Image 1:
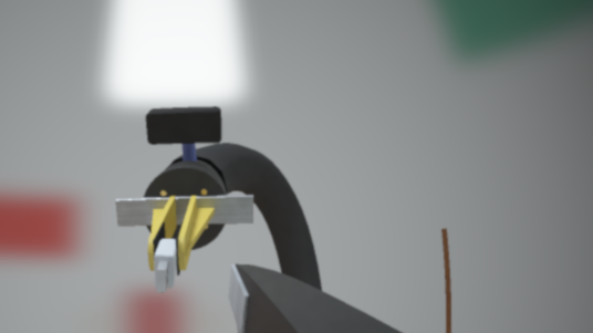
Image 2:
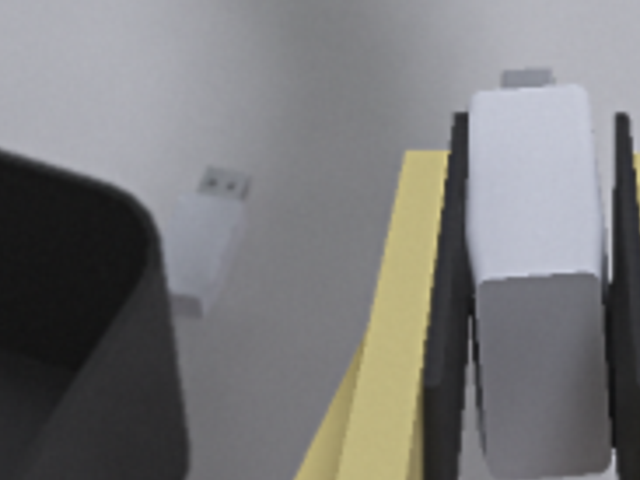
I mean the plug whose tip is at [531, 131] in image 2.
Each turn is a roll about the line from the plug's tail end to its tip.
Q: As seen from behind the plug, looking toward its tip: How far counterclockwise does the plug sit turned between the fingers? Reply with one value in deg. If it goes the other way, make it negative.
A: +4
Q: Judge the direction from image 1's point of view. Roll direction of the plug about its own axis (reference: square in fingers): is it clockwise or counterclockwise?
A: Clockwise
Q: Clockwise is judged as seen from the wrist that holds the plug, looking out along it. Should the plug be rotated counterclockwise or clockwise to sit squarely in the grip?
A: Clockwise
